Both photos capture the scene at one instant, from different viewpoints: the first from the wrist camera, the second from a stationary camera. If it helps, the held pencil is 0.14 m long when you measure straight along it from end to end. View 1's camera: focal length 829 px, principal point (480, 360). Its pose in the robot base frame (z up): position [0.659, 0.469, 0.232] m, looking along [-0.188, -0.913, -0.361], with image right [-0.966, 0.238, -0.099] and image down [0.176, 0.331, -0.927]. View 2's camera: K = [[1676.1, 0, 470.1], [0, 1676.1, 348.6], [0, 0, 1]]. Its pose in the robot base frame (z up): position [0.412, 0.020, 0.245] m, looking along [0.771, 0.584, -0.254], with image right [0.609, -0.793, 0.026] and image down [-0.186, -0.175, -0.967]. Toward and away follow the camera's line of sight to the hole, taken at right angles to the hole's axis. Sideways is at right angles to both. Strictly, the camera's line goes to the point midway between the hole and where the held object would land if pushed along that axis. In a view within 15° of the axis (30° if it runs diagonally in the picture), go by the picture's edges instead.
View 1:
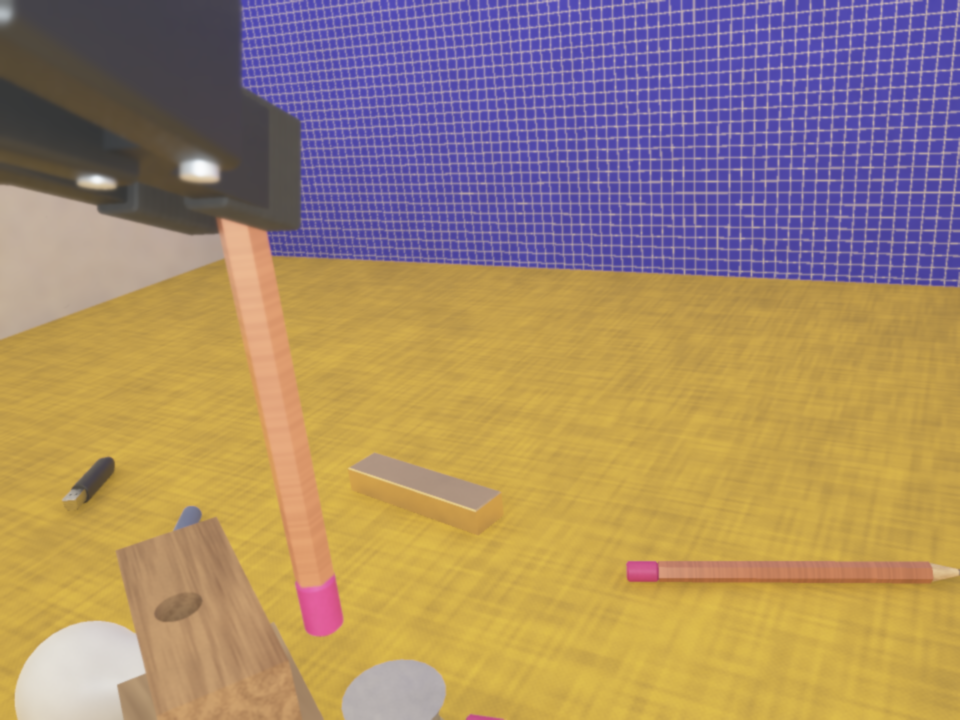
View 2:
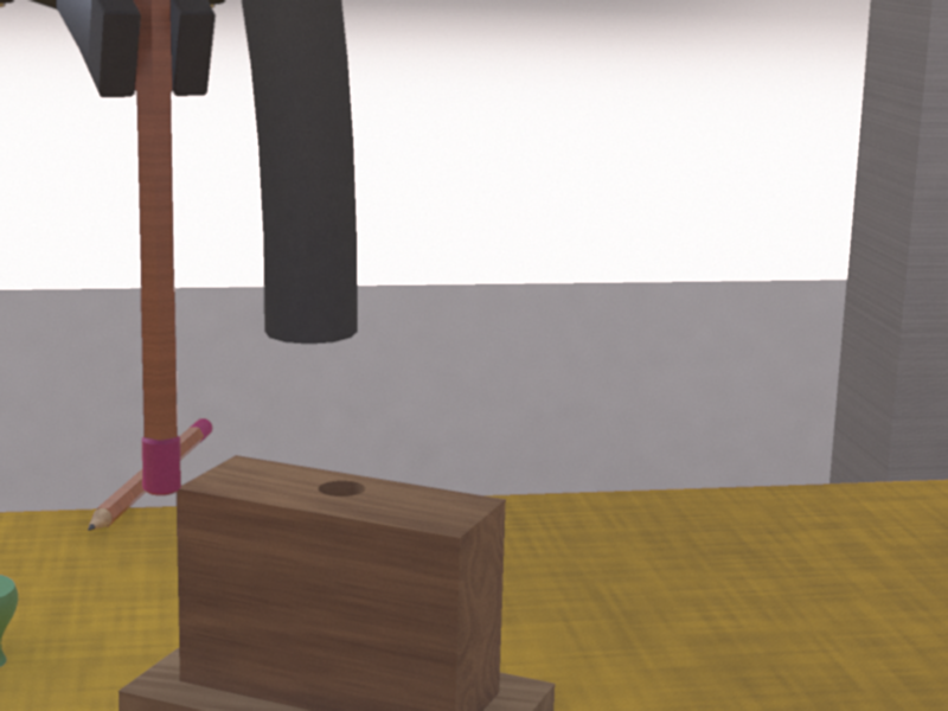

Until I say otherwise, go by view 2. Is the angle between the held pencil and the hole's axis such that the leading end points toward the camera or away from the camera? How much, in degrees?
0 deg

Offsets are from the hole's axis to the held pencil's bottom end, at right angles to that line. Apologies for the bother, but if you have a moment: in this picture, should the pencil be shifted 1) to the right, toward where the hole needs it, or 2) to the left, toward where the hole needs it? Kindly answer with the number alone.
1

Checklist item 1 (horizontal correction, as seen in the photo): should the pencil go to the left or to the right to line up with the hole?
Right

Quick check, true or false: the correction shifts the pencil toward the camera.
False

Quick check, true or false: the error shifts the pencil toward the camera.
True

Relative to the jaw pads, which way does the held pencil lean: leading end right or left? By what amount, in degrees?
0 deg
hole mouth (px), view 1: (178, 606)
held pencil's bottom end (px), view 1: (324, 626)
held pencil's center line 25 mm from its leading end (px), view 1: (305, 534)
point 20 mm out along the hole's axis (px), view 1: (159, 539)
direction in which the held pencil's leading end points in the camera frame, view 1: [0.10, 0.93, 0.36]
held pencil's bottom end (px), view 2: (162, 491)
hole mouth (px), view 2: (341, 488)
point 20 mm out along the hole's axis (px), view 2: (342, 410)
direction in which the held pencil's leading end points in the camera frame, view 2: [-0.03, 0.97, 0.25]
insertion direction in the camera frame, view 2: [-0.03, 0.97, 0.25]
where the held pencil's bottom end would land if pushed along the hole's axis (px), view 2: (162, 502)
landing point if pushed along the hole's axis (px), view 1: (327, 636)

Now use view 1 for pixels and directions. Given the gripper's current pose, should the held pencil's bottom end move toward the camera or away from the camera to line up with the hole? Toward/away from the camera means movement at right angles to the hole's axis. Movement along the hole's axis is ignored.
away

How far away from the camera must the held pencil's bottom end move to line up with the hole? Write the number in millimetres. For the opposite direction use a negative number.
30

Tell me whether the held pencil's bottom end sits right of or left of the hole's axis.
right

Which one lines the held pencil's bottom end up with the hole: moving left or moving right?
left
